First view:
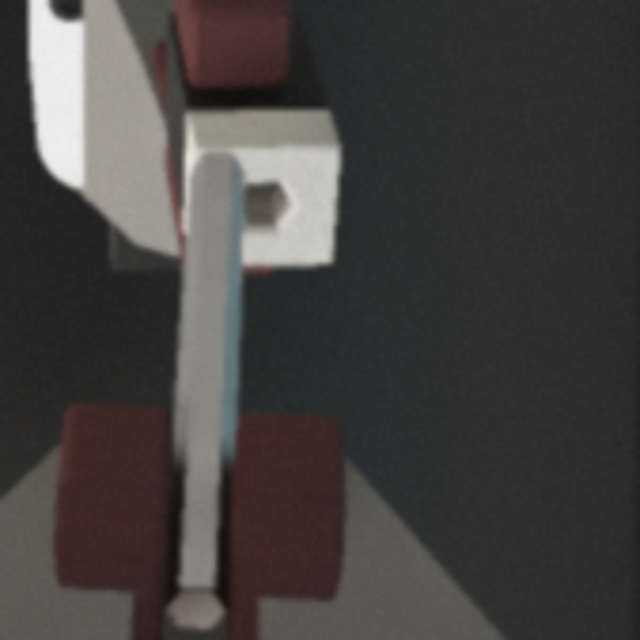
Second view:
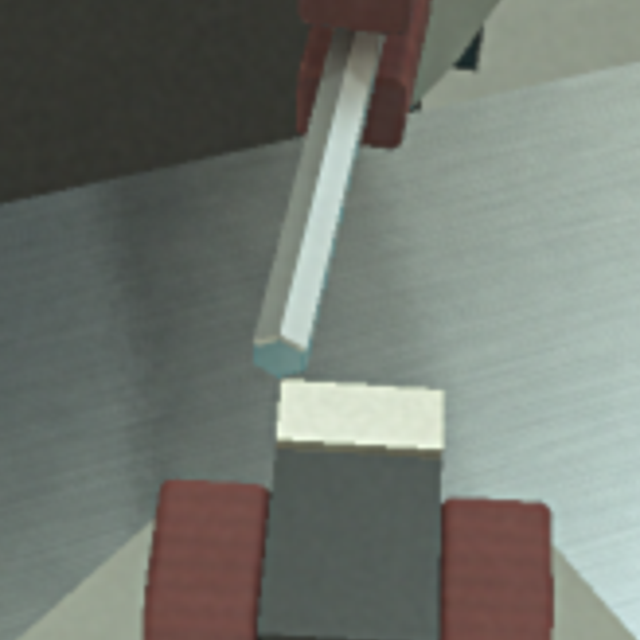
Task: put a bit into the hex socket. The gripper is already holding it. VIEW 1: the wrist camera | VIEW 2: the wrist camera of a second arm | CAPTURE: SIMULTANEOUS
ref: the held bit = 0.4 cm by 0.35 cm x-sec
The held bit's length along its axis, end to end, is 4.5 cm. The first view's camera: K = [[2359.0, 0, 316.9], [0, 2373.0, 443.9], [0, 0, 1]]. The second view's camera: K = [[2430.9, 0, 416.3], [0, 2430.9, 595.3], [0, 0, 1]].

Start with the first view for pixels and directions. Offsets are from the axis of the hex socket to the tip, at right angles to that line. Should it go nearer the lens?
No

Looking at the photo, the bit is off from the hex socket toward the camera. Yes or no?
Yes

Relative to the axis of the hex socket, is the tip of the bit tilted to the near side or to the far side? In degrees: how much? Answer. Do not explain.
Near side, 4°

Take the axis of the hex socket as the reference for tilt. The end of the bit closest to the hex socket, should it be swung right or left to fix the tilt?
It should be swung left.
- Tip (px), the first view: (218, 168)
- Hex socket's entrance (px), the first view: (264, 207)
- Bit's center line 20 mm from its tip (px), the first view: (209, 340)
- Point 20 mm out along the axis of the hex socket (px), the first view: (299, 351)
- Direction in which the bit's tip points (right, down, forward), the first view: [0.00, -0.67, 0.74]
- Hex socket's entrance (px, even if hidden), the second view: (358, 451)
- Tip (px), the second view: (279, 358)
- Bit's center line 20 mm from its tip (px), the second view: (328, 158)
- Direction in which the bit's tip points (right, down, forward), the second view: [-0.14, 0.77, -0.63]
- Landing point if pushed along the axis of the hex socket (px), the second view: (275, 395)
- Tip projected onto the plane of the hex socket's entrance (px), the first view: (212, 143)

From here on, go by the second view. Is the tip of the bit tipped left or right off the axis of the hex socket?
Left
